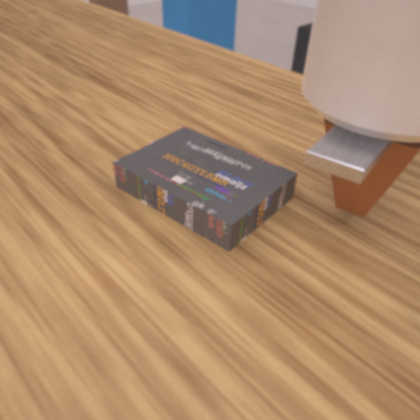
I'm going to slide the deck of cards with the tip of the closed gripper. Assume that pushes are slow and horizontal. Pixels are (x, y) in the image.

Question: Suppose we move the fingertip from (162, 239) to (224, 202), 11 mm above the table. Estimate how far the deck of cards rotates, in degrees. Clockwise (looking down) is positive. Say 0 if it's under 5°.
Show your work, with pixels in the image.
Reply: In the image, it goes mostly right.
The center of mass is at (203, 180).
The push's line passes below the center of mass.
Pushing right, below the center of mass, turns it counterclockwise.
Answer: -22
